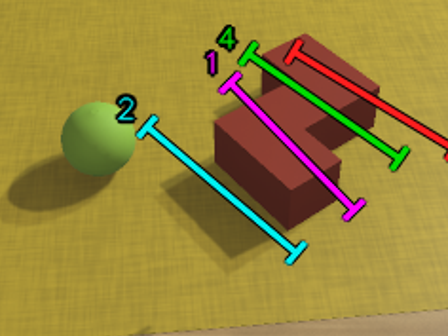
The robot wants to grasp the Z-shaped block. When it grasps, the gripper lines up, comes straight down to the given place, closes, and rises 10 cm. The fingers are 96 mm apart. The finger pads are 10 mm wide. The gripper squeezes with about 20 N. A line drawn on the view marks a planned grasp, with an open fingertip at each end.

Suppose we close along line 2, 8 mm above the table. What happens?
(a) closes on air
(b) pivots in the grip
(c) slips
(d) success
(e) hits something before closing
a
